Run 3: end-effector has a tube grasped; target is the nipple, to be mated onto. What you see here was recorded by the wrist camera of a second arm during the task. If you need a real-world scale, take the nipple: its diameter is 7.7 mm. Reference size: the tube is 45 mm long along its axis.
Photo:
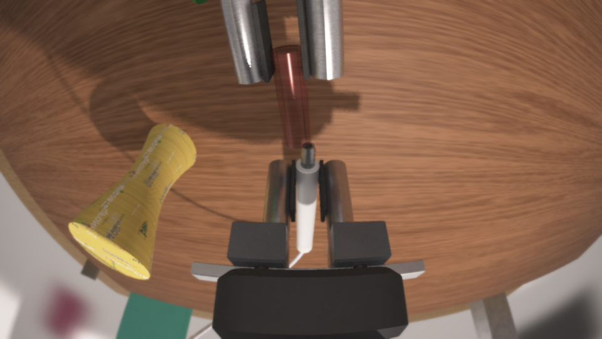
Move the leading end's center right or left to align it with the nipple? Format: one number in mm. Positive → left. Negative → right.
-5.1

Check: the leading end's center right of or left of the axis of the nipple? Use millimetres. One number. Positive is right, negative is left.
-5.1

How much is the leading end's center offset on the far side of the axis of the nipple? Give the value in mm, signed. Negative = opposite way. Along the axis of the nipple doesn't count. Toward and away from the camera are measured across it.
0.5

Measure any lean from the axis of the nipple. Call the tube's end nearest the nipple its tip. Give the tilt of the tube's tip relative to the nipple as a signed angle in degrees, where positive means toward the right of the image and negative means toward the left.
+6°

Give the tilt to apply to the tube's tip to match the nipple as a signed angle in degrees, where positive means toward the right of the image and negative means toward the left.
-6°
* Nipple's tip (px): (308,145)
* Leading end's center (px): (298,140)
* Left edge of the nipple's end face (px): (302,145)
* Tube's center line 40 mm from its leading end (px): (288,61)
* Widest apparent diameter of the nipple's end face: 12 px
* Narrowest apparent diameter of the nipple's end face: 8 px
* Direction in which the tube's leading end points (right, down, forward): [0.09, 0.71, 0.70]
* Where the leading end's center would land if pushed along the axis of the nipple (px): (298,144)
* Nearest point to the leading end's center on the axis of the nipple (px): (308,141)
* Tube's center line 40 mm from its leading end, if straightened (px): (298,61)
